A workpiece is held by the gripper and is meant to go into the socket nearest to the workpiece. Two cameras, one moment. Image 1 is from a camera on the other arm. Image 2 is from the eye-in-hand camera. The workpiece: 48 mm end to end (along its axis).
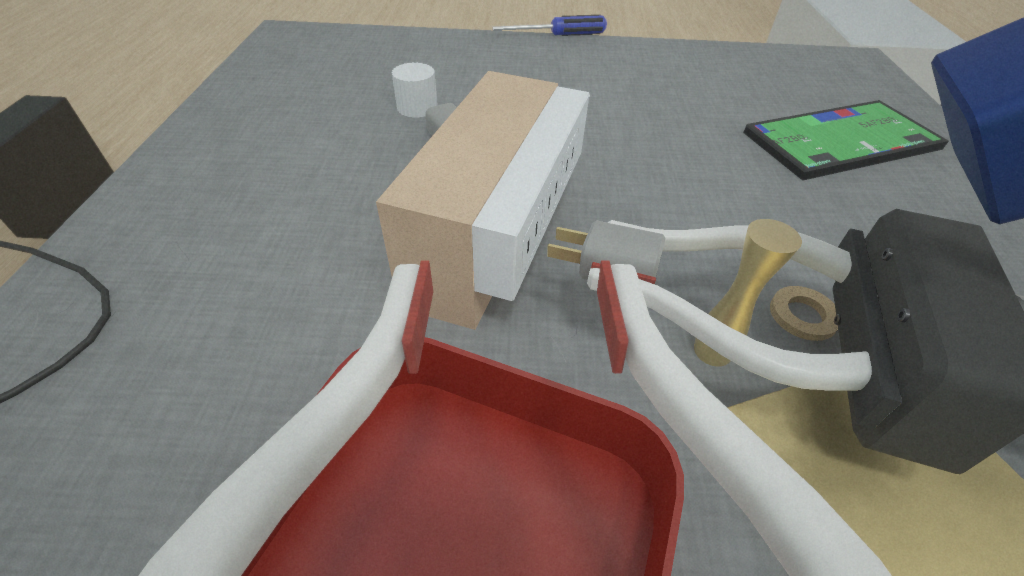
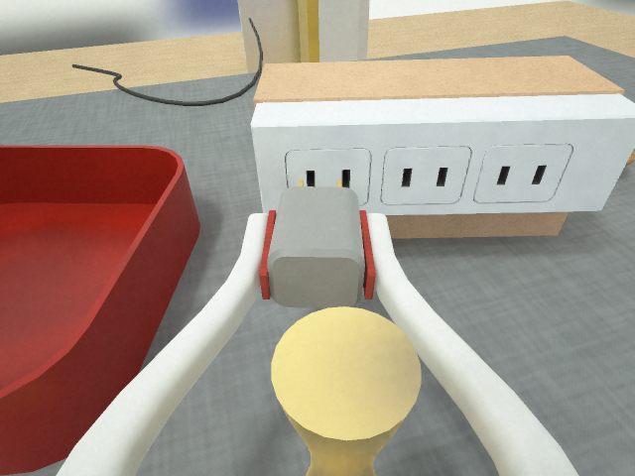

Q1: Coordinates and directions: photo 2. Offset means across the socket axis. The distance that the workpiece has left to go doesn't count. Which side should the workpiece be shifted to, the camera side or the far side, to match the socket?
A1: The far side, 3.2 mm.

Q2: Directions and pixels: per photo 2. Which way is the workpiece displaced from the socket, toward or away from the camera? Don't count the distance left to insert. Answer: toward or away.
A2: toward

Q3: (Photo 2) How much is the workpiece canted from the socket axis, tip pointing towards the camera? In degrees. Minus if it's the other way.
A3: -3

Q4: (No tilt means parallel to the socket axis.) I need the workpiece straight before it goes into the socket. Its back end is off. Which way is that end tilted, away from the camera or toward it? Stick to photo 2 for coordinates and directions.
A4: Toward the camera.

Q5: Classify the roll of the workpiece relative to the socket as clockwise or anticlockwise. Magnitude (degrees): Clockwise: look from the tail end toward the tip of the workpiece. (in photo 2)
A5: 1° clockwise

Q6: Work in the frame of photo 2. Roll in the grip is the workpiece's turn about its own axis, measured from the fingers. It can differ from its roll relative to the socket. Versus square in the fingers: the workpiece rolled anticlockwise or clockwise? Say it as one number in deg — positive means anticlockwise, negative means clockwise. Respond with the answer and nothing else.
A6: 0

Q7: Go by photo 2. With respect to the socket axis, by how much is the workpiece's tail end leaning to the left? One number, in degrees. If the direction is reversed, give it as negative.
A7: 2

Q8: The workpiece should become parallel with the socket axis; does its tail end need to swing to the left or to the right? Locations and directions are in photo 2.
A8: Right

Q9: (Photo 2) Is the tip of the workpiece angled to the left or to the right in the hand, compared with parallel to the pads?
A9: Right

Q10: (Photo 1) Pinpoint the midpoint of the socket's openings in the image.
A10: [532, 237]

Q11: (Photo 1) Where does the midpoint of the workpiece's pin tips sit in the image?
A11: [552, 241]

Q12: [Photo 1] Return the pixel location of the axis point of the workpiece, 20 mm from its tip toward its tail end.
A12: [595, 250]

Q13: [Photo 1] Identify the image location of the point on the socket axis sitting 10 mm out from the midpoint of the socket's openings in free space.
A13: [553, 242]

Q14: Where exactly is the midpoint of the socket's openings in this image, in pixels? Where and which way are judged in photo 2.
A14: [328, 179]

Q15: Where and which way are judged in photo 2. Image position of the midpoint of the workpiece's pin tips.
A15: [320, 187]

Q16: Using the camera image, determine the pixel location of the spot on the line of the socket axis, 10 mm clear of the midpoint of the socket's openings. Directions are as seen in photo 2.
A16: [328, 195]

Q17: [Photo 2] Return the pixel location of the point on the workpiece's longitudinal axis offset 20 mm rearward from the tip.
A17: [318, 220]

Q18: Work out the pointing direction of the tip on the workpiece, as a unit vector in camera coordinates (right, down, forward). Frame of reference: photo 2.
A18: [0.03, -0.60, 0.80]

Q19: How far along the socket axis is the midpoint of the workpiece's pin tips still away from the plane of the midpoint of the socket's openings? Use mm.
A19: 9.9 mm

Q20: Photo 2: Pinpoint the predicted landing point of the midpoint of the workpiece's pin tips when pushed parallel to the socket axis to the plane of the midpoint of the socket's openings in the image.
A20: [320, 172]

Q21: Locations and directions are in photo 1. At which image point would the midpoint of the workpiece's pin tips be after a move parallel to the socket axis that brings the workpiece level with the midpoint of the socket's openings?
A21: [530, 236]

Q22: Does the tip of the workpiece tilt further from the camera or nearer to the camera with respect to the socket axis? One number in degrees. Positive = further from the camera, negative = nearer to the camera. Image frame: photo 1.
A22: 3

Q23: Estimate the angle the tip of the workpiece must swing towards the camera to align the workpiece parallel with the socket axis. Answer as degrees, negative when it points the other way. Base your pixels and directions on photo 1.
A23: 3
